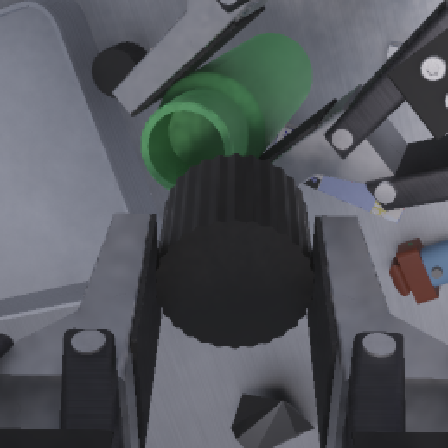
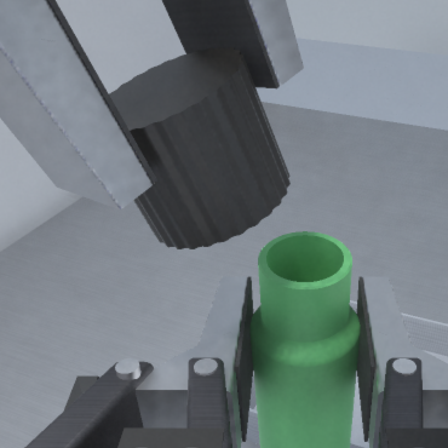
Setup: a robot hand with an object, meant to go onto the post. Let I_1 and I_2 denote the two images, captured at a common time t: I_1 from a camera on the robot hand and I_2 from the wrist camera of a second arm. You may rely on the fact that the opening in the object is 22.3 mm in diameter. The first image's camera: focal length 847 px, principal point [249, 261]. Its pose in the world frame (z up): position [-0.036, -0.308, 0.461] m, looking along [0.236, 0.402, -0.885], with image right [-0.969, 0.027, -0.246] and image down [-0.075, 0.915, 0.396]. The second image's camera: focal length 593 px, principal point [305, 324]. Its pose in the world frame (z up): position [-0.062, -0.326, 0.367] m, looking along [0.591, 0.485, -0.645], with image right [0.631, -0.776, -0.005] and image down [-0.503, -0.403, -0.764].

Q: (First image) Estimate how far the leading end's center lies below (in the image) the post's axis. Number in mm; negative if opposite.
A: +8.3
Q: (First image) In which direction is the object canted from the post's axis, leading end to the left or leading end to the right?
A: Left
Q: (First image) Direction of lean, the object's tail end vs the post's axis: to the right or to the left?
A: Right
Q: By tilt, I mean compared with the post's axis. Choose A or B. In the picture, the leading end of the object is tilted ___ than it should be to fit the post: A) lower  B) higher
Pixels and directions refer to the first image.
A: B
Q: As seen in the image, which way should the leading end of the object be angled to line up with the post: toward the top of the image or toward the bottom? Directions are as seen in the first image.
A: bottom
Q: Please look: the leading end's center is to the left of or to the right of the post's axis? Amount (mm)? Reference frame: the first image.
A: Right, 14.8 mm
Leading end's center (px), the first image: [235, 217]
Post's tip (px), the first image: [186, 149]
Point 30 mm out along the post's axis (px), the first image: [140, 189]
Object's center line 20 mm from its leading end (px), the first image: [234, 278]
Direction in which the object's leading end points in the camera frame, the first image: [-0.01, -0.58, 0.81]
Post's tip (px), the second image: [305, 257]
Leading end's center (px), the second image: [221, 201]
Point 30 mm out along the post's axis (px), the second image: [305, 125]
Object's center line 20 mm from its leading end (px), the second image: [172, 103]
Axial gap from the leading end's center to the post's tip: 17.7 mm
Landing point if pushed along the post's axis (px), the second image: [229, 274]
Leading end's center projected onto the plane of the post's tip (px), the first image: [254, 191]
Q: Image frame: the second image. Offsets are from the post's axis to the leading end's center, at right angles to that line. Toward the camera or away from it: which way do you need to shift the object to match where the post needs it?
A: Away
